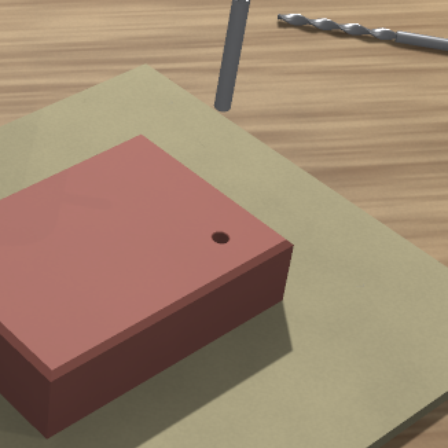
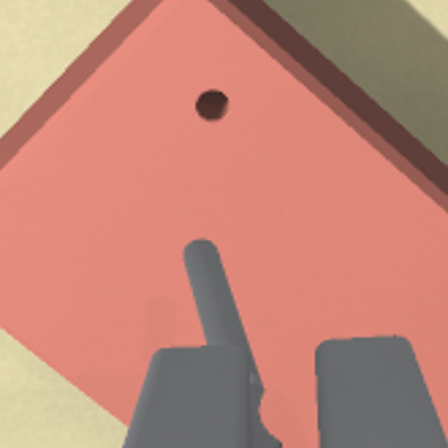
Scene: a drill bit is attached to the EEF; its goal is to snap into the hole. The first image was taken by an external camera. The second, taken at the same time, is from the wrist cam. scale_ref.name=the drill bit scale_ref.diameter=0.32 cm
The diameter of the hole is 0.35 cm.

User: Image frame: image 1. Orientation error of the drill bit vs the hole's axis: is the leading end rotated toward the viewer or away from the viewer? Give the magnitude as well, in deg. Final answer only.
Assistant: 6° away

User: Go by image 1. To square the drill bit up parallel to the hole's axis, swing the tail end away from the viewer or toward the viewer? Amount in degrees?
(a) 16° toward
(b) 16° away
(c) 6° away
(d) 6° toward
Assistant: c

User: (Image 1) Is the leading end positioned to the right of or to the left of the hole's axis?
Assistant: left

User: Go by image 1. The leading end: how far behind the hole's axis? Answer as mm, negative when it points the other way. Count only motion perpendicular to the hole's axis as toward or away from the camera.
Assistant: 1.6
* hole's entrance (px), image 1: (220, 237)
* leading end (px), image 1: (222, 107)
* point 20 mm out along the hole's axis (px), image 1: (233, 159)
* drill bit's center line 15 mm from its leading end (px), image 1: (232, 47)
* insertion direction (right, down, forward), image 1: [-0.03, 0.81, 0.59]
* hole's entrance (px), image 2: (213, 105)
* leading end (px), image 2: (200, 253)
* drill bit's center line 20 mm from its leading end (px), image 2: (230, 354)
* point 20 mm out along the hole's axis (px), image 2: (217, 173)
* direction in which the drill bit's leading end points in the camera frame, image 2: [-0.11, -0.24, 0.96]
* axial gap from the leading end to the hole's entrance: 30.8 mm
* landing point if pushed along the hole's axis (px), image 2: (196, 136)
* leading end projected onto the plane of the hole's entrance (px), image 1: (203, 229)

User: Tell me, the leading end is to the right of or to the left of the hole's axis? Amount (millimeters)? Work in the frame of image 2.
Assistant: 2.0 mm left

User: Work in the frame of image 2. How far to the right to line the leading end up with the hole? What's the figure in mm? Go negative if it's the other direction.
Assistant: 2.0

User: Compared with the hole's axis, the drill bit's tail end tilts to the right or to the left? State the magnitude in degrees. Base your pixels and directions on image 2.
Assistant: 6° right
